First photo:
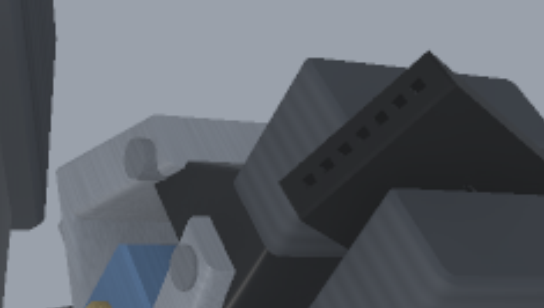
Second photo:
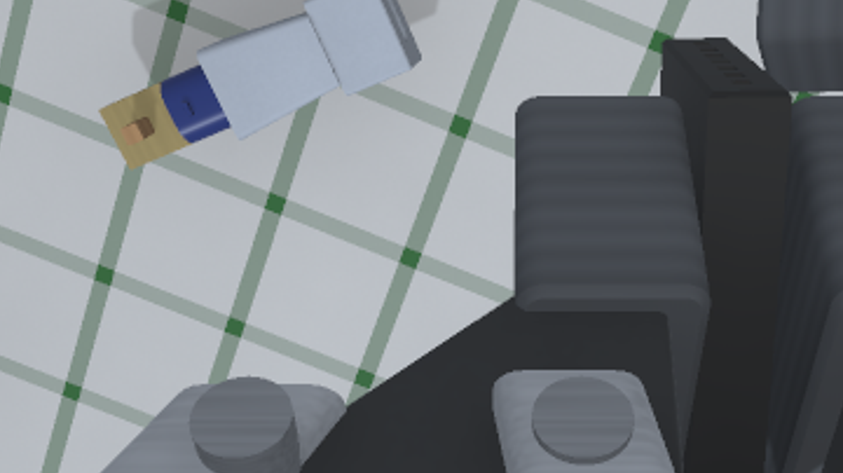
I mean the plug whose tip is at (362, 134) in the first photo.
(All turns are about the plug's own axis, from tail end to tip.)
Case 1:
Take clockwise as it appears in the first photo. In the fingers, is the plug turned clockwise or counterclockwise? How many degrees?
Counterclockwise, 2 deg
